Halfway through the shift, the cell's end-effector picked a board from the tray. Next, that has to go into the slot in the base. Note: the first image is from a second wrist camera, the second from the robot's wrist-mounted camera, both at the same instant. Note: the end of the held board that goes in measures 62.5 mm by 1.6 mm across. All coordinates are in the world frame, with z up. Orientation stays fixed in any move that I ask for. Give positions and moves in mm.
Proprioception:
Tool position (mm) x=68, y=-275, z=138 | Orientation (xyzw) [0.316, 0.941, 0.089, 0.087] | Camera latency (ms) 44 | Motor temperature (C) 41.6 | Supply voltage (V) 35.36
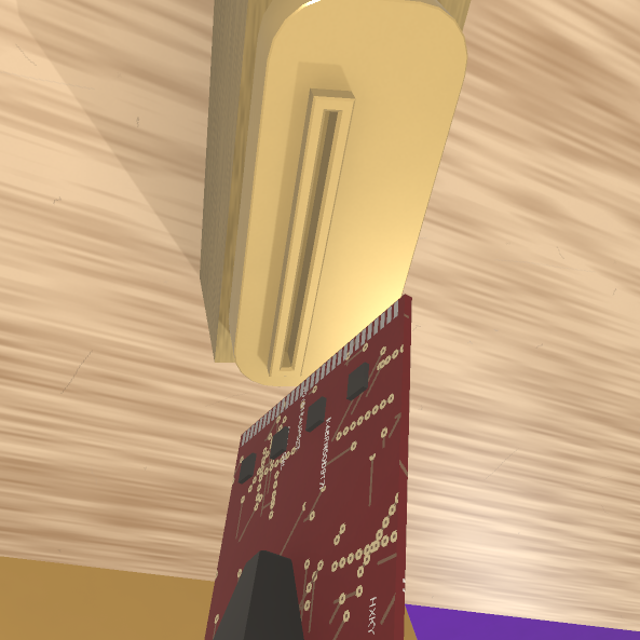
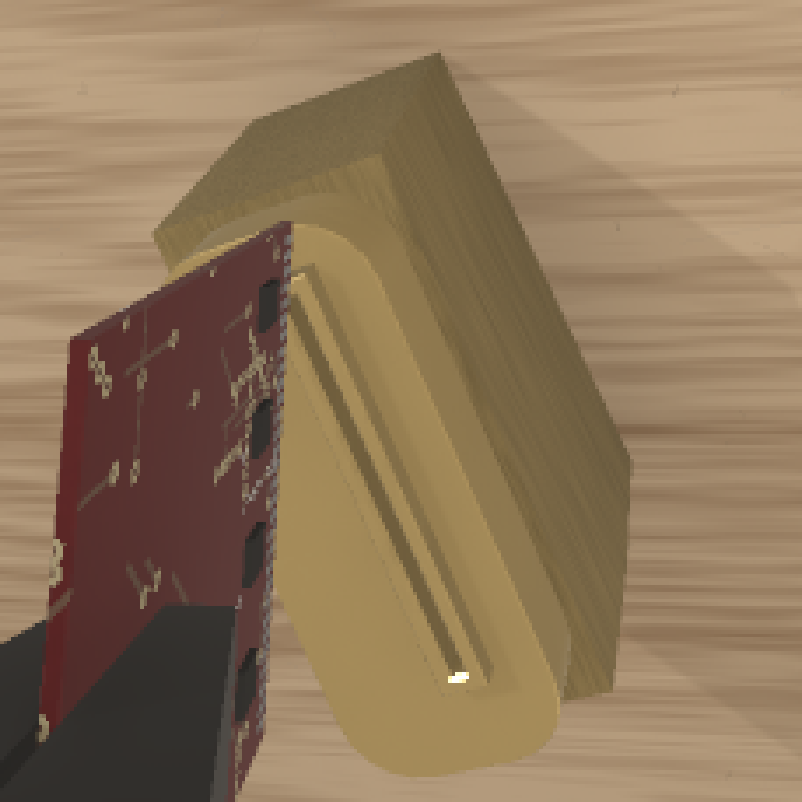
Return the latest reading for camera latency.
44 ms
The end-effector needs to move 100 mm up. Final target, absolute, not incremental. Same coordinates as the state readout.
x=68, y=-275, z=238
